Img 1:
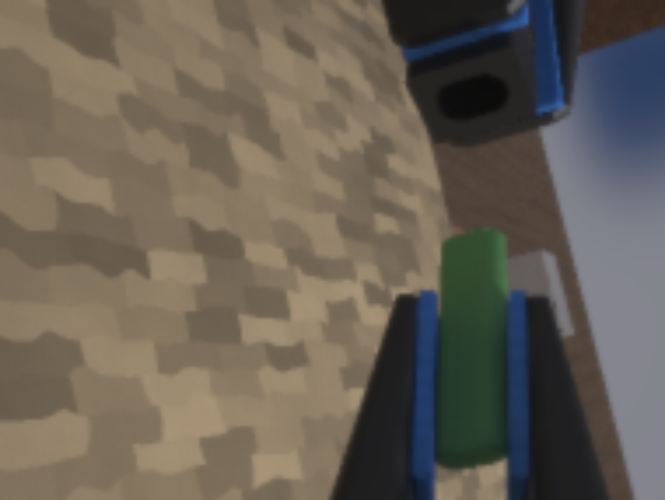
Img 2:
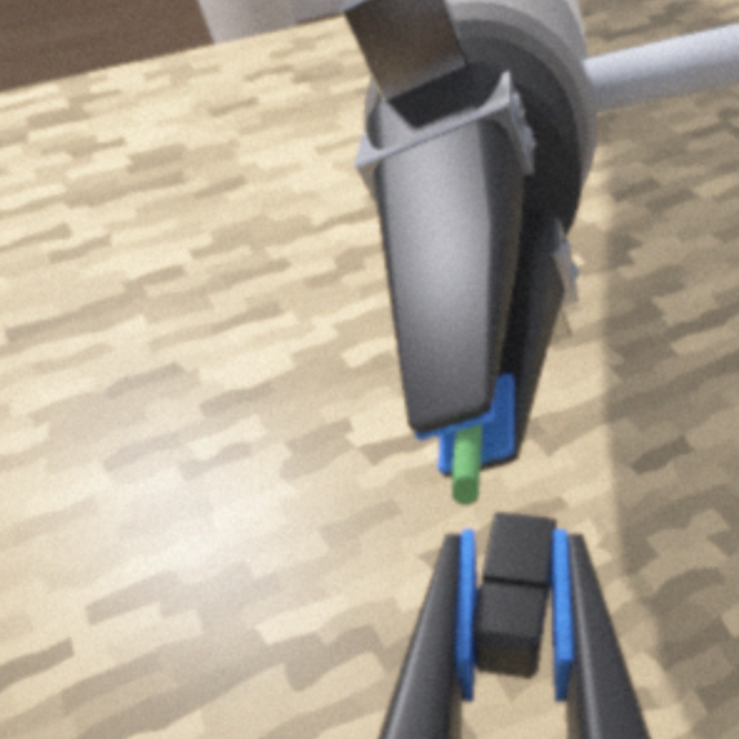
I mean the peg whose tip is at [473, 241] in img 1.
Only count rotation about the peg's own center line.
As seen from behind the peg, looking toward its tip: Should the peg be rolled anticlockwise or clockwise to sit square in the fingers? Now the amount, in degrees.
27° clockwise
